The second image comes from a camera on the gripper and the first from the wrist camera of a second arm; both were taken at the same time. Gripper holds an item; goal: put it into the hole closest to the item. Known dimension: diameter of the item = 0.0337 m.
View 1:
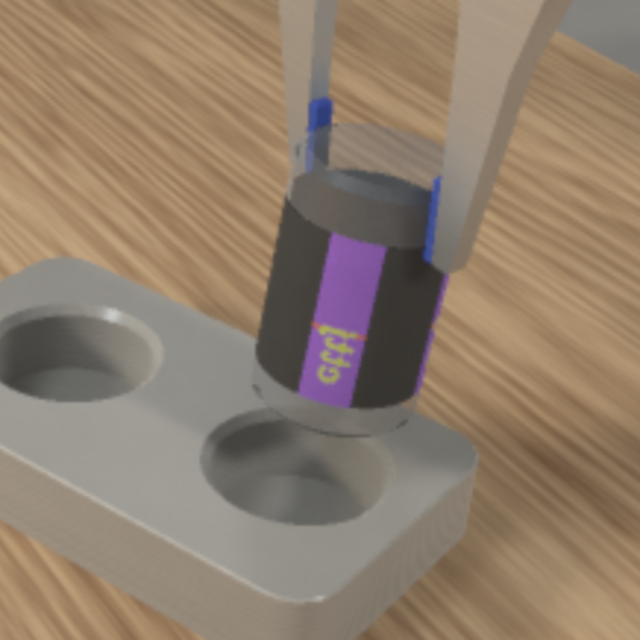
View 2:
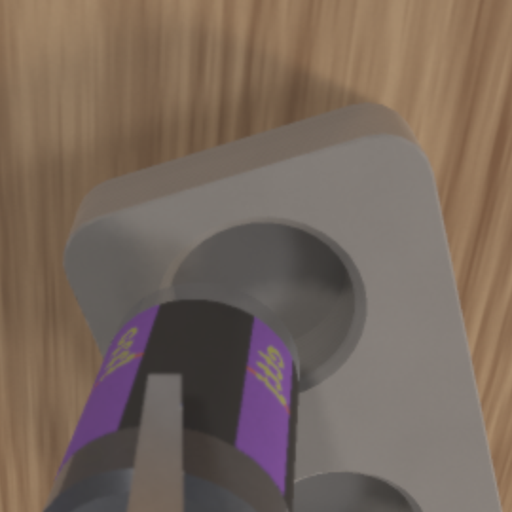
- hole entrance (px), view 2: (261, 313)
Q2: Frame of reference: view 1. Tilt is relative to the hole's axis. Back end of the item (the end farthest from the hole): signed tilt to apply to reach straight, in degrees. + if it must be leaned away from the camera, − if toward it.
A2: -4°
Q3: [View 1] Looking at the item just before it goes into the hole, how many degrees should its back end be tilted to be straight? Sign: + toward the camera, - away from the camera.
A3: +4°
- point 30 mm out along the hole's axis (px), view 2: (268, 408)
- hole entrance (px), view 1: (298, 463)
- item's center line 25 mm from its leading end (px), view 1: (356, 287)
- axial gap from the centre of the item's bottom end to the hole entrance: 10.1 mm
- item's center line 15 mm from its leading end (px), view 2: (194, 409)
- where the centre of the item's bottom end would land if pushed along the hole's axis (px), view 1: (326, 437)
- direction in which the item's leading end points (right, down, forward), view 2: [0.13, -0.51, 0.85]
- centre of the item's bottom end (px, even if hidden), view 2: (205, 361)
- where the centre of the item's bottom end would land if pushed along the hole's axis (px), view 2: (206, 332)
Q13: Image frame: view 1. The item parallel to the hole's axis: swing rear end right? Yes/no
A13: no
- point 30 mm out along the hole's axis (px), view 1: (313, 335)
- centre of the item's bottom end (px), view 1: (331, 396)
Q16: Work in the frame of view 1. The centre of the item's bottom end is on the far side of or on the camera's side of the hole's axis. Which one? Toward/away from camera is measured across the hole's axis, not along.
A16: far side
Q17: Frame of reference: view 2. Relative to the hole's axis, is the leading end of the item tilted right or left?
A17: right
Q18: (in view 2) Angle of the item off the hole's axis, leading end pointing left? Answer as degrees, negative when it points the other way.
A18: -6
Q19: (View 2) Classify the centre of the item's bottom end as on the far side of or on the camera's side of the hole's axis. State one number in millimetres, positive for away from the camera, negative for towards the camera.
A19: 3.7
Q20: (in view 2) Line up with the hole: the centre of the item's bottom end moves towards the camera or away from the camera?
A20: towards
